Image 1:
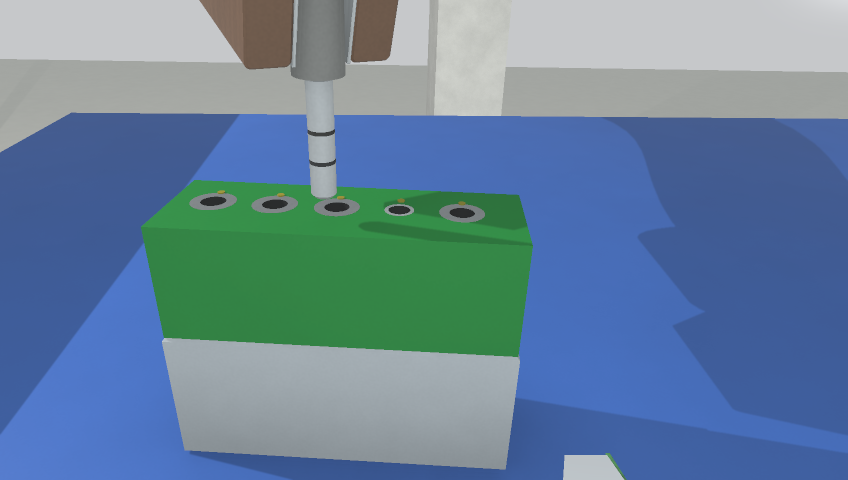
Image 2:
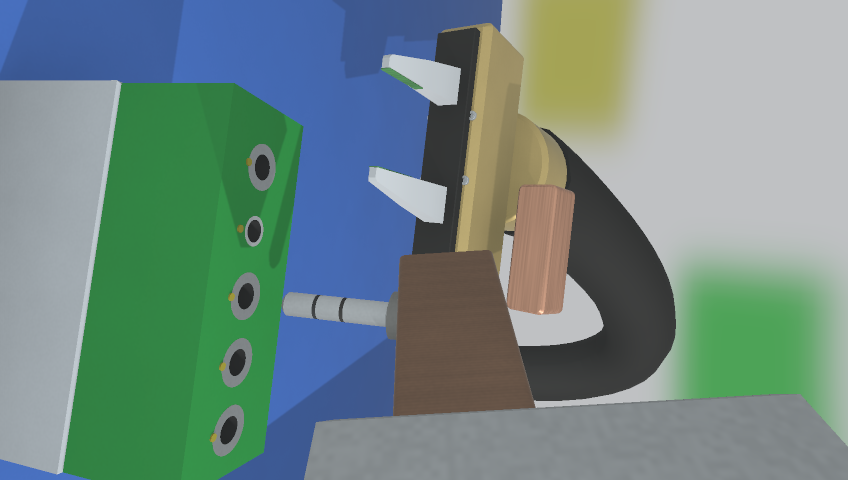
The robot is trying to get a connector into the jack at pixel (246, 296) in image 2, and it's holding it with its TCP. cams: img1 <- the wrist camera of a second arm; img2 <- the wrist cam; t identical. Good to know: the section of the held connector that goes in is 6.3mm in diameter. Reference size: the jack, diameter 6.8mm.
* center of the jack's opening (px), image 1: (336, 207)
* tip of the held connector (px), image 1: (324, 195)
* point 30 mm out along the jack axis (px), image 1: (332, 94)
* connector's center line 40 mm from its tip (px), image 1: (316, 27)
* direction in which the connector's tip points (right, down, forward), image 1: [-0.04, 0.86, 0.50]
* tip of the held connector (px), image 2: (285, 303)
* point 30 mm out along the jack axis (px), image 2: (354, 310)
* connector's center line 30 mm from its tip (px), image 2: (392, 315)
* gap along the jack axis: 6.6 mm
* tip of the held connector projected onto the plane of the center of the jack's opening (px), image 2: (264, 300)
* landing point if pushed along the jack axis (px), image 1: (325, 219)

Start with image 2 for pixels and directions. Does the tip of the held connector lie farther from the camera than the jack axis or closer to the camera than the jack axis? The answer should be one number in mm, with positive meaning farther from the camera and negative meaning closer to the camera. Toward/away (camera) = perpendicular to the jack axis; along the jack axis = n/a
+8.7

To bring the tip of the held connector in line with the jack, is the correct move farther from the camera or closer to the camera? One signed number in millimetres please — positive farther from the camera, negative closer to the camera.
-8.7

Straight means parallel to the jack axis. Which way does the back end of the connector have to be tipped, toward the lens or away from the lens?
Toward the lens

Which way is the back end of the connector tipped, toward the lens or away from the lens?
Away from the lens

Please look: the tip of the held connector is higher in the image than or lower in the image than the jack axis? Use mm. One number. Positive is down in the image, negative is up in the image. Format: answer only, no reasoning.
+0.5

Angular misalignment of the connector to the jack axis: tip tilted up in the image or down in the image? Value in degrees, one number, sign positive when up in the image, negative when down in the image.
-1

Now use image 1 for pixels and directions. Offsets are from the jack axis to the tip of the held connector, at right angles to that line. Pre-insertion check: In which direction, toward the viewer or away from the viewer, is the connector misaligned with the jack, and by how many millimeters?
Toward the viewer, 8.2 mm
